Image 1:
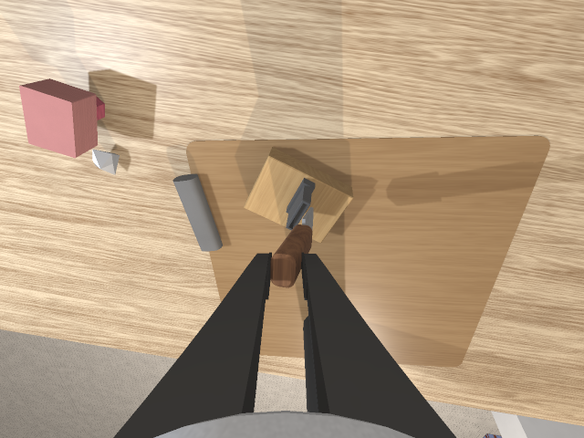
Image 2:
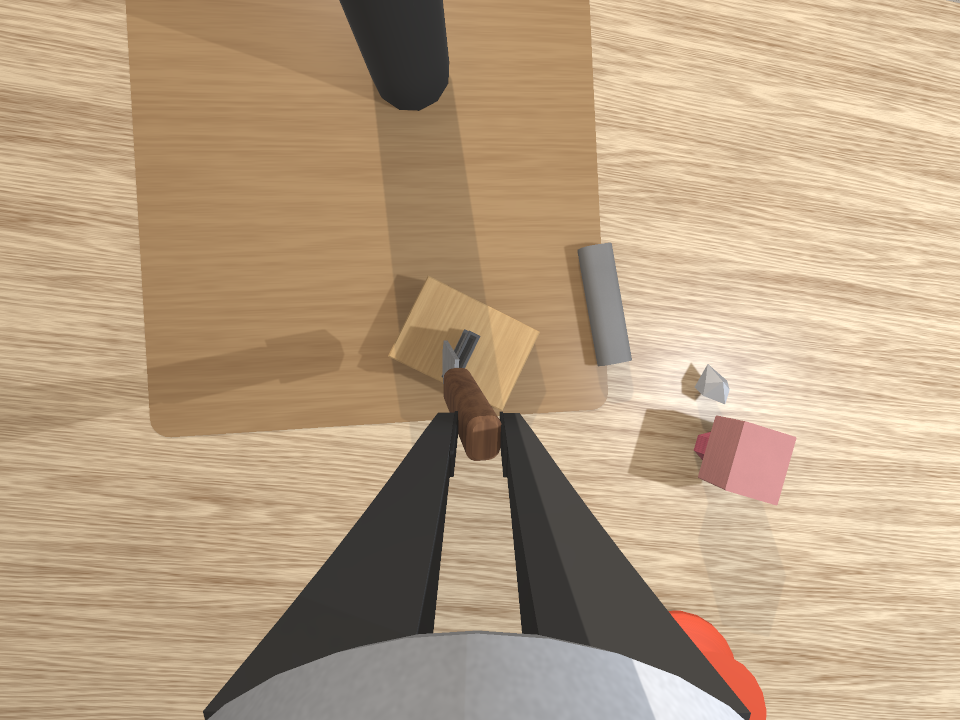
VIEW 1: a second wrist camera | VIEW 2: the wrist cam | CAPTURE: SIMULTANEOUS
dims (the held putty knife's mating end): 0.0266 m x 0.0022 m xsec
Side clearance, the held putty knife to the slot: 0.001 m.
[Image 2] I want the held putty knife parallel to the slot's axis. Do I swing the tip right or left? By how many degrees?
right, 8°

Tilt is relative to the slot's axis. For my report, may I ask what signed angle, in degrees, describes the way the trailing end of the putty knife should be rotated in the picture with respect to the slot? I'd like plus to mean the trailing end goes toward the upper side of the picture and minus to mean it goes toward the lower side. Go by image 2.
+17°

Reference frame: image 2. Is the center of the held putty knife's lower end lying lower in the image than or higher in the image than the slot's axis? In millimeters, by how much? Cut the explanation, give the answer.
lower, 1.1 mm

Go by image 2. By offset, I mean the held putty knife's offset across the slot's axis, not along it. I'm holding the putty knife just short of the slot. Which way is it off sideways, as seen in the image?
Left.

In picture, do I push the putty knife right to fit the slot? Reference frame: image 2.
Yes

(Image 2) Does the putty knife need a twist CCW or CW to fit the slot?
It needs a 27° twist CW.

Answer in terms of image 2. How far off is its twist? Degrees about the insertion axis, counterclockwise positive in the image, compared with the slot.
+27
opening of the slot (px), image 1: [297, 216]
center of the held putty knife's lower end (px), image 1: [312, 220]
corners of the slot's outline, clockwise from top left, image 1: [303, 203], [307, 205], [292, 229], [288, 227]
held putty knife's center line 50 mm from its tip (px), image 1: [301, 239]
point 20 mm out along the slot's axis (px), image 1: [295, 229]
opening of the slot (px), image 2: [463, 356]
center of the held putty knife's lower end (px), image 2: [443, 358]
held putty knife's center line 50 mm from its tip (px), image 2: [458, 388]
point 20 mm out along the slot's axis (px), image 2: [466, 356]
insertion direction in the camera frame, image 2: [-0.10, -0.01, 0.99]
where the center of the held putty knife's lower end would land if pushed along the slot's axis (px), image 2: [443, 358]
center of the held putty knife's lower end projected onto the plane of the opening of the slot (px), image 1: [312, 216]

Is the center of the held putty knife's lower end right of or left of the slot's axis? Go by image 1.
right

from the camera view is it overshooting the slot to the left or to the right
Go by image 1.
to the right

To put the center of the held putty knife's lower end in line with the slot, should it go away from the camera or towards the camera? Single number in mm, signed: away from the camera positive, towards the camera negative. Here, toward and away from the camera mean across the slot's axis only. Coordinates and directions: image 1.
1.8

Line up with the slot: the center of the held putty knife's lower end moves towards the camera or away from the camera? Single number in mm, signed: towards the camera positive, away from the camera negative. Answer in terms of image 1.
-1.8

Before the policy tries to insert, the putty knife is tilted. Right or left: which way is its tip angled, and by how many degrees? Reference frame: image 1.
Right, 9 degrees

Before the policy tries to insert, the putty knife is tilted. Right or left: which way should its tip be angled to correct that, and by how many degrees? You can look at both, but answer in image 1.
Left, 9 degrees
